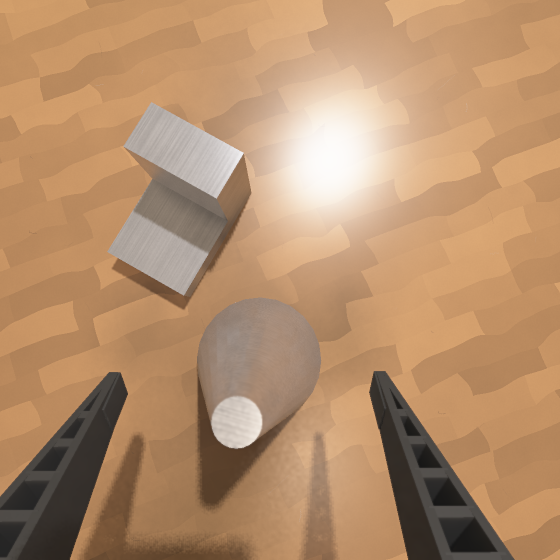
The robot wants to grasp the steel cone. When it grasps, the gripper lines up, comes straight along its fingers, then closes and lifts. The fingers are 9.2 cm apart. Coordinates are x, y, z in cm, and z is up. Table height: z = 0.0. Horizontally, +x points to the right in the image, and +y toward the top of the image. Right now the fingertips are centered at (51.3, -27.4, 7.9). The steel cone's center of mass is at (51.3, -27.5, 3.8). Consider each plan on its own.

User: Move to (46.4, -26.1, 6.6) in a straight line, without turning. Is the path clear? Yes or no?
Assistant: No

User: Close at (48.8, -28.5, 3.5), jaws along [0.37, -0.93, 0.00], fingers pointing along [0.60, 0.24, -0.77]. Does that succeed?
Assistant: No.

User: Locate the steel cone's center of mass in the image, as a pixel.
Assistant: (255, 369)
